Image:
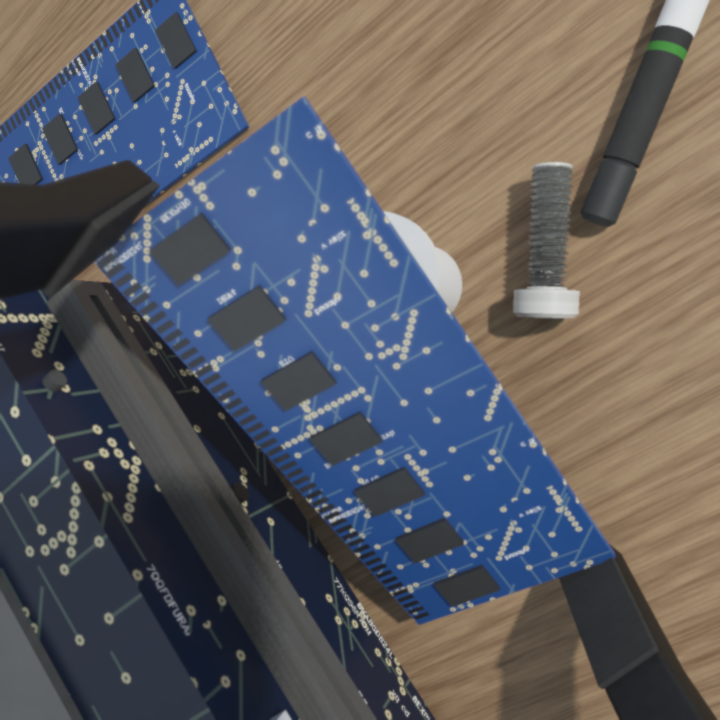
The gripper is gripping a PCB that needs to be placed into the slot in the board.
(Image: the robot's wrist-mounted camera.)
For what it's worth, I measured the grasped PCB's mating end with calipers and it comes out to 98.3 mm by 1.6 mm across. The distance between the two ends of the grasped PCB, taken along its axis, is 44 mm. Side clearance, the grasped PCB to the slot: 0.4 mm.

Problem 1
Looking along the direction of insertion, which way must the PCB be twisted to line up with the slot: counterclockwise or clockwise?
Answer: clockwise
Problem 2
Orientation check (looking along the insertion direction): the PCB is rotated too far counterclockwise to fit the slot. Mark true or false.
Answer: True
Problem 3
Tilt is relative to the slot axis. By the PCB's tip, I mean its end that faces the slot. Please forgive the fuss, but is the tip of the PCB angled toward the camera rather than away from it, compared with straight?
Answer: No
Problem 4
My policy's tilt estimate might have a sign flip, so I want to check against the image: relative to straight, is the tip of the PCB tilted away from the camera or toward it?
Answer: The tip is tilted away from the camera.
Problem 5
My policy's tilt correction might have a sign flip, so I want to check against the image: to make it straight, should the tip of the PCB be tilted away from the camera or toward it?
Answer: The tip should be tilted toward the camera.
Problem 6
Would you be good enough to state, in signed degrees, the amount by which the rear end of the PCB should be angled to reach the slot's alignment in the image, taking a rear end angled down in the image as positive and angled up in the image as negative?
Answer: -9°
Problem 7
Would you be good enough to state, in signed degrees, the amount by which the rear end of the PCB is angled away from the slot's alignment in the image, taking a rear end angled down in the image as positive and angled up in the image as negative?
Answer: +9°
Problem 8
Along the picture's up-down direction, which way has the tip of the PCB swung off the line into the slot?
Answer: Upward
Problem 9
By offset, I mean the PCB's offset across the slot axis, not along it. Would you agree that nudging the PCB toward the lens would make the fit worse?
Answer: No
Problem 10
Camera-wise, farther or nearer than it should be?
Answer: Farther
